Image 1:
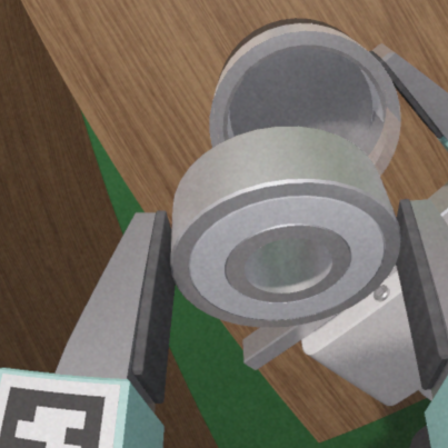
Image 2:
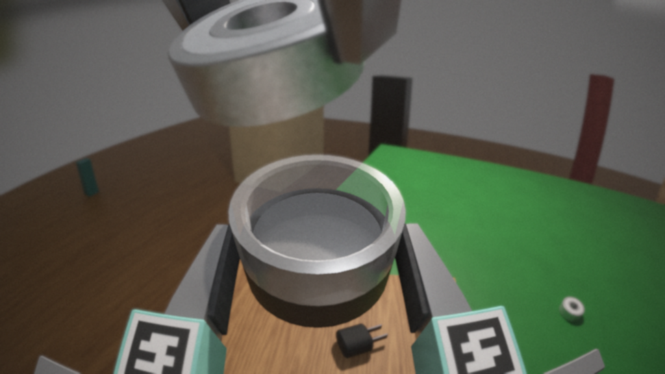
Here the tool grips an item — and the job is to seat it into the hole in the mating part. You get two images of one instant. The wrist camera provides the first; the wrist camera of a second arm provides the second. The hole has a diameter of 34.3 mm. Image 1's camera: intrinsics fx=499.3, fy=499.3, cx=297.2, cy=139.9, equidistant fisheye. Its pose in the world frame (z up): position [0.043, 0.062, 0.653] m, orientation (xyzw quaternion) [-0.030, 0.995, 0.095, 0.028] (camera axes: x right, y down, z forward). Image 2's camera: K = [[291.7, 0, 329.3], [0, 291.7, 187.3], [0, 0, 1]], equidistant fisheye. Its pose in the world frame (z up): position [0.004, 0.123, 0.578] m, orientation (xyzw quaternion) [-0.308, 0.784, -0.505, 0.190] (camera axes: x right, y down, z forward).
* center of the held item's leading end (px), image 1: [279, 212]
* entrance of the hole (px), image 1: [307, 127]
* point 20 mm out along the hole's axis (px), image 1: [318, 164]
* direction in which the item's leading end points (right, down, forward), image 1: [-0.14, -0.61, 0.78]
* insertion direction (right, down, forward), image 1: [-0.09, -0.35, 0.93]
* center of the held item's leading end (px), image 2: [274, 67]
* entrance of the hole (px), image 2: [317, 200]
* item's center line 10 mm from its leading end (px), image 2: [262, 20]
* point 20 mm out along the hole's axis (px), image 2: [316, 122]
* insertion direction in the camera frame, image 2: [-0.02, 0.79, 0.61]
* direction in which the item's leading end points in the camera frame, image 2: [0.12, 0.60, 0.79]
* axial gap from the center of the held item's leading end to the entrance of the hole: 30.7 mm
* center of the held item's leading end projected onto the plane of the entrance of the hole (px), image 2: [283, 194]
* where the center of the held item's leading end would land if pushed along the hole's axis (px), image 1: [271, 144]
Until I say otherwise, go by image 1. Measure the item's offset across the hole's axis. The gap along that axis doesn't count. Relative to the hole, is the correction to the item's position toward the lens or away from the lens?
Toward the lens
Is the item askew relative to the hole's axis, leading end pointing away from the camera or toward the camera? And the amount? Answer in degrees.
17.5 degrees toward
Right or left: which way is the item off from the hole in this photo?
It's off to the left.
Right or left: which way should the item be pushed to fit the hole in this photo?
It should be pushed to the right.
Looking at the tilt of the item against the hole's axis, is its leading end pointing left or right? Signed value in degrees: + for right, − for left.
-0.2
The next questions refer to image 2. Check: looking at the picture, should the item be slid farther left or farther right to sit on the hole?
Farther right
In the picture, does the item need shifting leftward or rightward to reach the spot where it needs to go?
It needs shifting rightward.
